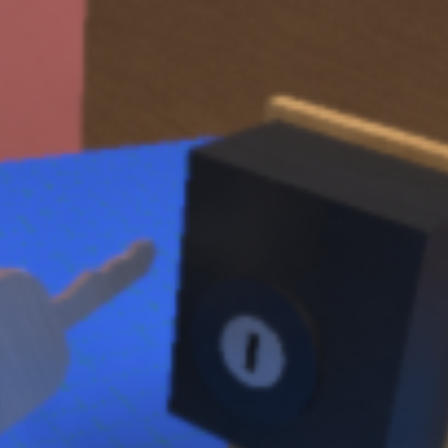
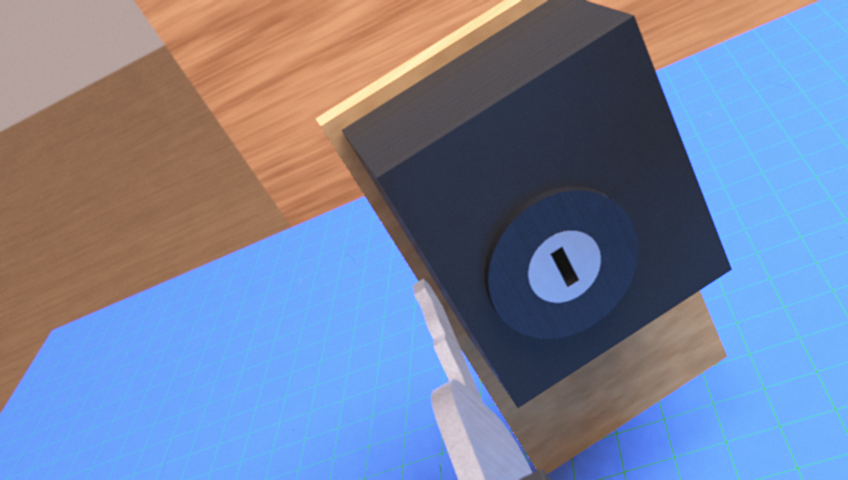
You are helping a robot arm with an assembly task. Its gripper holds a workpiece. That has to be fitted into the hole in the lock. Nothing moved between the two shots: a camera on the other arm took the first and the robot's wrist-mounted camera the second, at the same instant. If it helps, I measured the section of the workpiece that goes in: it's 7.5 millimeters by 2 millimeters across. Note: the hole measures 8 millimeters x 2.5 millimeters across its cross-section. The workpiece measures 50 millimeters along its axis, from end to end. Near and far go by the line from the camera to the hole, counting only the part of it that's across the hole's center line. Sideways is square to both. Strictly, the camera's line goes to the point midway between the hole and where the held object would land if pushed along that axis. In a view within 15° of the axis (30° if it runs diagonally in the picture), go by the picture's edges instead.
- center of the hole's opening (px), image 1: (251, 352)
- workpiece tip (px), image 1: (152, 245)
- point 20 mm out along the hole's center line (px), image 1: (182, 391)
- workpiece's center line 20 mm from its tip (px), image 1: (68, 304)
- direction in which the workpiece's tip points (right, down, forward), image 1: [0.72, -0.57, 0.39]
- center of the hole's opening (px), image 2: (564, 267)
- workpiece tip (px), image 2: (421, 285)
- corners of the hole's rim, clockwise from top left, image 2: (549, 253), (562, 246), (579, 280), (567, 287)
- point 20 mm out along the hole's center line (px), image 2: (621, 321)
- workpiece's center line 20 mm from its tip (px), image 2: (461, 384)
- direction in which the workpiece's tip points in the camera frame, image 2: [-0.30, -0.69, 0.66]
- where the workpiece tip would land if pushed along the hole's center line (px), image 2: (416, 278)
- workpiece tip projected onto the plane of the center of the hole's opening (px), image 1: (161, 241)
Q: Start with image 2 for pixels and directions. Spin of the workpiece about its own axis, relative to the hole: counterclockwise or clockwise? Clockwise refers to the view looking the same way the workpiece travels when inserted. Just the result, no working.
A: counterclockwise
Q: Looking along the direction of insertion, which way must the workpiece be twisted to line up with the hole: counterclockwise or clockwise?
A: clockwise
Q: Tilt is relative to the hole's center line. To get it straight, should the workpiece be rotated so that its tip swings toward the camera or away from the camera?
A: Away from the camera
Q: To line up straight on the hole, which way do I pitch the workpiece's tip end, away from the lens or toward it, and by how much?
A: Away from the lens, 18°
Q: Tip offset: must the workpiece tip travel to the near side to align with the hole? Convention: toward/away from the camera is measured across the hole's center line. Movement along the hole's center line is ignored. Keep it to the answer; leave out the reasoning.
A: no
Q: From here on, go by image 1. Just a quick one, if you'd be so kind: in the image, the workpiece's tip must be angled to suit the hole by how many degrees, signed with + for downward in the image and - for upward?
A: +9°
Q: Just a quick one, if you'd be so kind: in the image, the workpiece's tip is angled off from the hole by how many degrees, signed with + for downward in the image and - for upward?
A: -9°
